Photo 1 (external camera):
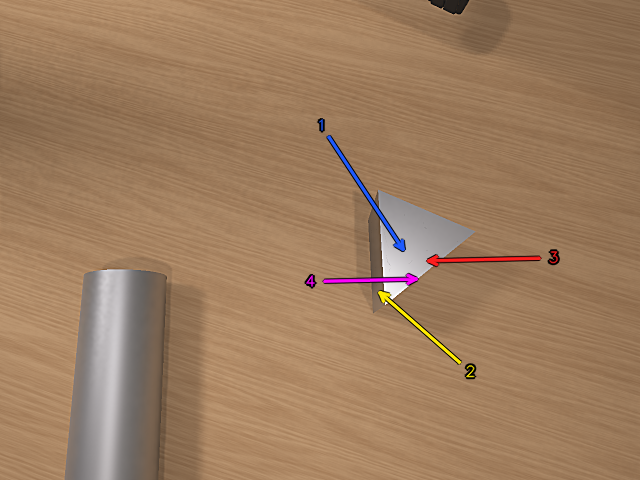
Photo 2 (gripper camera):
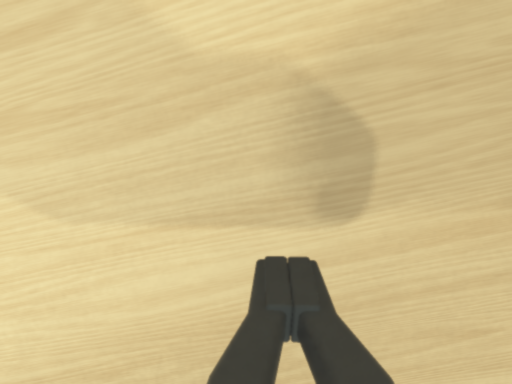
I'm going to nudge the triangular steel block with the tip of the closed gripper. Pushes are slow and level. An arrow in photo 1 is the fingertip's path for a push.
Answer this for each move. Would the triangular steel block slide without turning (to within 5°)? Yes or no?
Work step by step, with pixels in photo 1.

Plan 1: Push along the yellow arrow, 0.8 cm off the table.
Center of mass: (403, 252)
Path: (459, 362) to (380, 292)
Looking along the push, its line passes 1.9 cm left of the center of mass.
Pushing on the left turns it clockwise.
Answer: No
